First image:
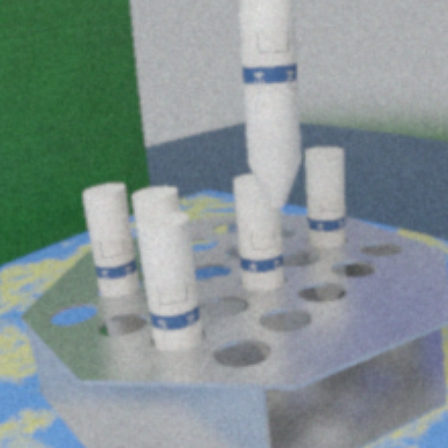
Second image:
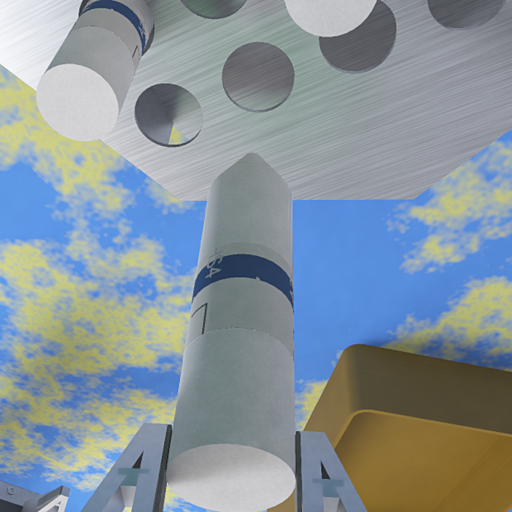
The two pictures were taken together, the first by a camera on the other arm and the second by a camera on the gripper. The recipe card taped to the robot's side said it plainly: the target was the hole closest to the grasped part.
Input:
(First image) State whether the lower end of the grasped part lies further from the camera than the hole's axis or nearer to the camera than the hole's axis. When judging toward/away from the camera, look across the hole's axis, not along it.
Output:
Further
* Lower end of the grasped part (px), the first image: (277, 205)
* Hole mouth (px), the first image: (285, 319)
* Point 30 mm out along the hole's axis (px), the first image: (282, 263)
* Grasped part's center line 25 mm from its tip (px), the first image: (274, 154)
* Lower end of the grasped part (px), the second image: (252, 161)
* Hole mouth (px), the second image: (258, 78)
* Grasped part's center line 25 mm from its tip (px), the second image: (249, 209)
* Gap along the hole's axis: 59.1 mm
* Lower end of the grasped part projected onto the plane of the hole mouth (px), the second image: (258, 76)
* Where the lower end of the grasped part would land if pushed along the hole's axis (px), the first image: (284, 319)

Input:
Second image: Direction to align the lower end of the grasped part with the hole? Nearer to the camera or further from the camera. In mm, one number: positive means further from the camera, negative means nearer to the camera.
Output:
0.9
